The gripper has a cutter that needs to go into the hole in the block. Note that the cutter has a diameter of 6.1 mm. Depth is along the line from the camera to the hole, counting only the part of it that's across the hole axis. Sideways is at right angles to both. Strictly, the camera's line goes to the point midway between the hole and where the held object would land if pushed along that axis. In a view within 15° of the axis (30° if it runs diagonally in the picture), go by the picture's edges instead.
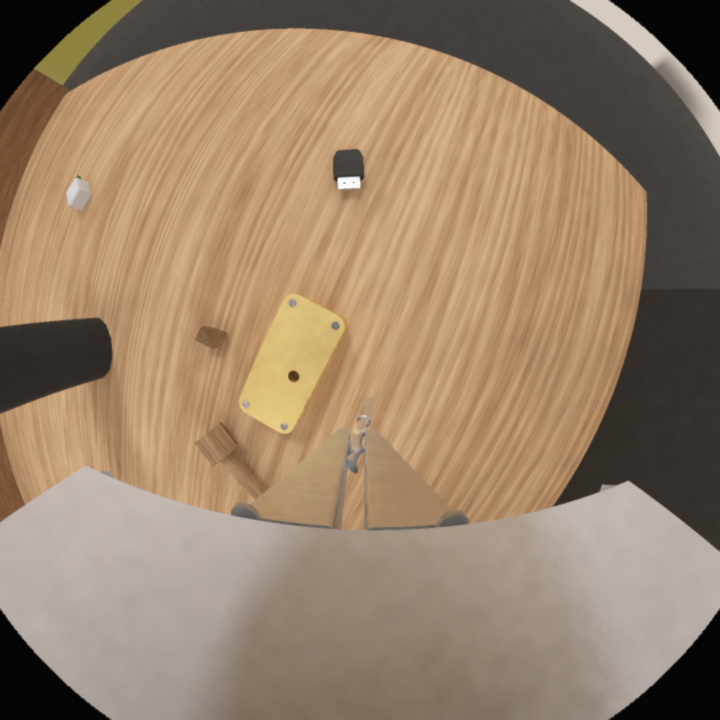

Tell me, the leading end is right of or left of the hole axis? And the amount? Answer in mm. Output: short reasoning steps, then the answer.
Leading end at [368, 401], hole at [293, 376]
Gap along the axis ≈ 8.7 mm
Pushed straight in, it lands at [368, 396]
Its miss has a component of 76.7 px right
Scale that way ≈ 1.78 px/mm
Offset = 76.7 / 1.78 = 43.1 mm
Answer: right, 43.1 mm
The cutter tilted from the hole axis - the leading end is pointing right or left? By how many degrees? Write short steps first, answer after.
Leading end at [368, 401]
50 mm back along its center line: [357, 442]
If it were straight, that would be at [370, 443]
The difference has a component of 11.0 px left
At about 2.72 px/mm, that's 11.0 / 2.72 = 4.0 mm
Its rear end leans asin(4.0 / 50) = 5° that way, so its leading end points right
Answer: right, 5 degrees
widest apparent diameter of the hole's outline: 12 px
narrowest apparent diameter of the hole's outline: 11 px
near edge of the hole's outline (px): [296, 371]
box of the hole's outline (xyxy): [287, 370, 299, 382]
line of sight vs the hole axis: 20 degrees
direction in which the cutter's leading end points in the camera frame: [0.11, -0.15, 0.98]
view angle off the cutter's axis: 18 degrees
